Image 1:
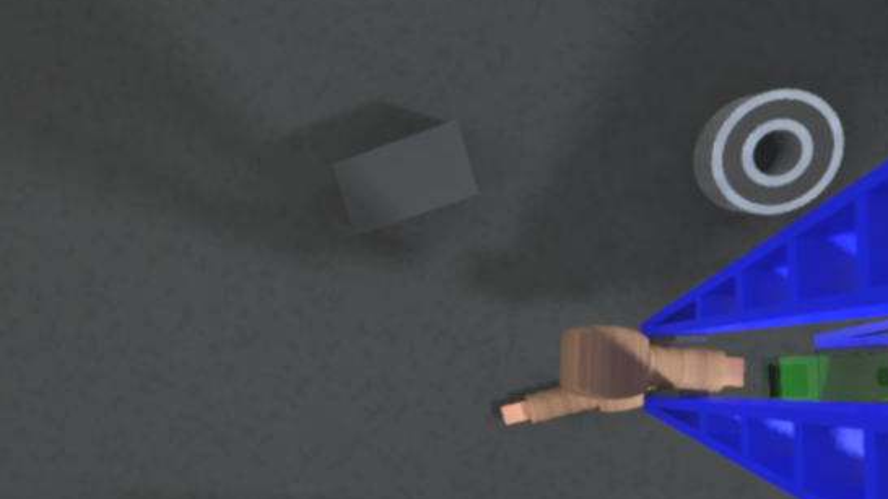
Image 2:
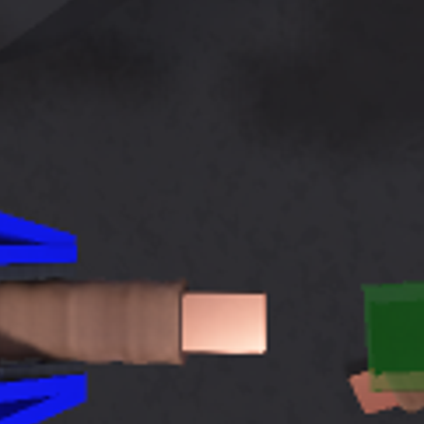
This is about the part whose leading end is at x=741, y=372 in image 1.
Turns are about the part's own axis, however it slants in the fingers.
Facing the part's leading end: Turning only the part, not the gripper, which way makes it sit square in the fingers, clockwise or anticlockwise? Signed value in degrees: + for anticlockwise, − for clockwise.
0
